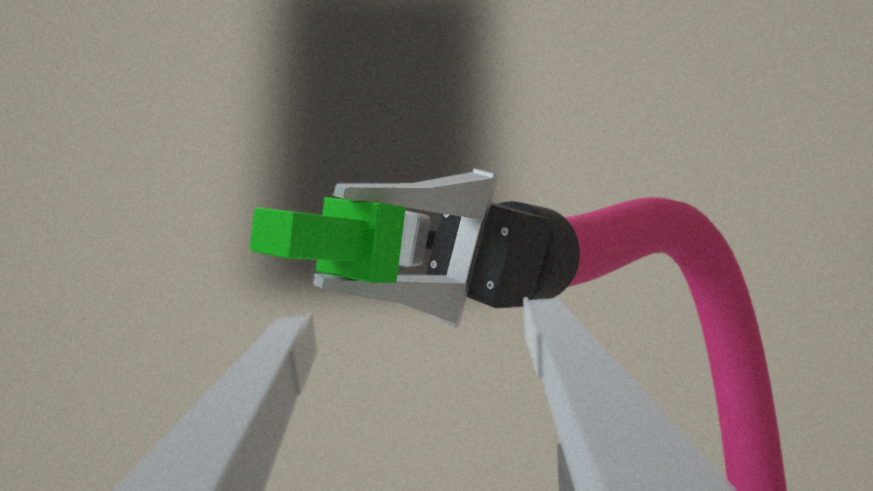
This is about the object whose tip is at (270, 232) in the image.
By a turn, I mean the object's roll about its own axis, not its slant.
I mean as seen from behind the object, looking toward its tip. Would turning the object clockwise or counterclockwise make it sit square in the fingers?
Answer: Counterclockwise

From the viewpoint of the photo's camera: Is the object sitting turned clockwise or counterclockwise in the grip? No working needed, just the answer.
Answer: Counterclockwise
